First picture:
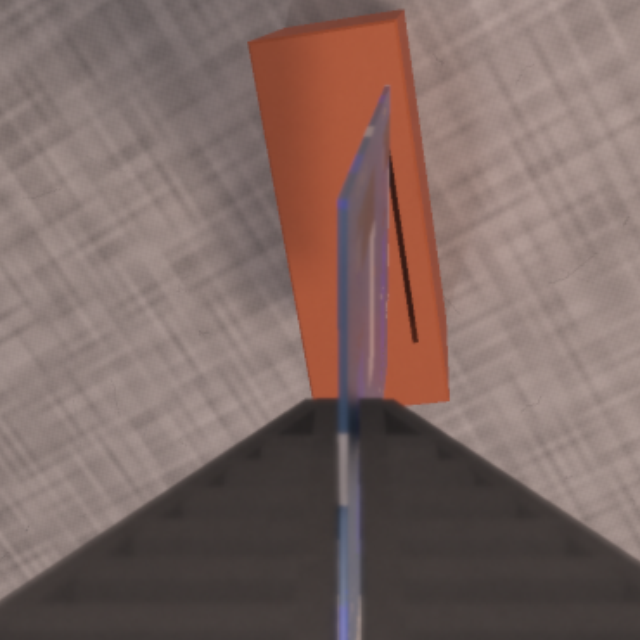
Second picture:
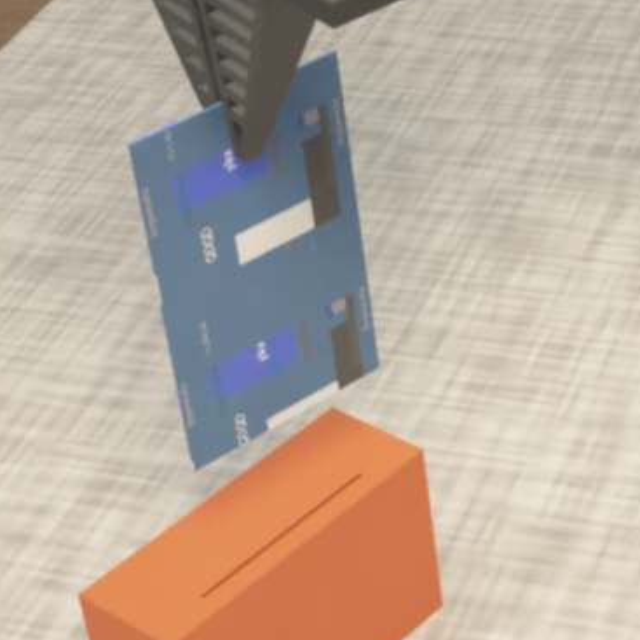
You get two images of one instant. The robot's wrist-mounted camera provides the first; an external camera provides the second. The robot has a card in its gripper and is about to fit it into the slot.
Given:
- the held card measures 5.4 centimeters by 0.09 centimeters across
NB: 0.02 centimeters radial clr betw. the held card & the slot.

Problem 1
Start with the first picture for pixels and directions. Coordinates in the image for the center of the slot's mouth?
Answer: (398, 227)
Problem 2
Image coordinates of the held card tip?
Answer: (386, 231)
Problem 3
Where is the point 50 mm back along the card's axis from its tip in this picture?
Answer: (368, 333)
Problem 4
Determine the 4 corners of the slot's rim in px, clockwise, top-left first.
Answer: (377, 108), (384, 107), (418, 338), (412, 339)
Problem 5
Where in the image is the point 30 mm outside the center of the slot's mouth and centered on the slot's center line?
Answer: (393, 270)
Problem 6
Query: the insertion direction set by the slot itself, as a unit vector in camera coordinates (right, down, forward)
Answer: [0.09, -0.28, 0.96]
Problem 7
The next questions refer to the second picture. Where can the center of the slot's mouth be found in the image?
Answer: (283, 533)
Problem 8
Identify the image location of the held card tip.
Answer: (288, 418)
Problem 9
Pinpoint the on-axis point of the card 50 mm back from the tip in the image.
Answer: (258, 238)
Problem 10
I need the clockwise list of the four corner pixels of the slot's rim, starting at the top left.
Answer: (202, 594), (356, 475), (360, 477), (206, 596)
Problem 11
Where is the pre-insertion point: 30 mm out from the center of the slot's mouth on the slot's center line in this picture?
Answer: (266, 434)
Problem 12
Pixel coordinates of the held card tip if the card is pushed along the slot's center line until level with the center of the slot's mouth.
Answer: (305, 516)
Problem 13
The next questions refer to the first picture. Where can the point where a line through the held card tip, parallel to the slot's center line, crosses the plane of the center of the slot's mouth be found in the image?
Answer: (392, 194)
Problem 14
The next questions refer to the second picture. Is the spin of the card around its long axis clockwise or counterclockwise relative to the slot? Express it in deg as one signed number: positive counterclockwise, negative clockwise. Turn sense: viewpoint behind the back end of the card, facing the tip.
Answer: -9
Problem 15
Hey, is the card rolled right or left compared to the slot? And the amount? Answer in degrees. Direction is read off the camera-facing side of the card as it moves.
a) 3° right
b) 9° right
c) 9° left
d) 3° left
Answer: c
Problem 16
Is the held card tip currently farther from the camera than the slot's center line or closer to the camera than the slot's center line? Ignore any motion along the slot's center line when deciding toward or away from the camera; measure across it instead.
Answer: Farther
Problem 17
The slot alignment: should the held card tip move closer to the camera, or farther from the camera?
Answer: Closer
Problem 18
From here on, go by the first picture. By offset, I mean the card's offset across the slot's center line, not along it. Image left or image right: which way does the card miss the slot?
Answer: Image left
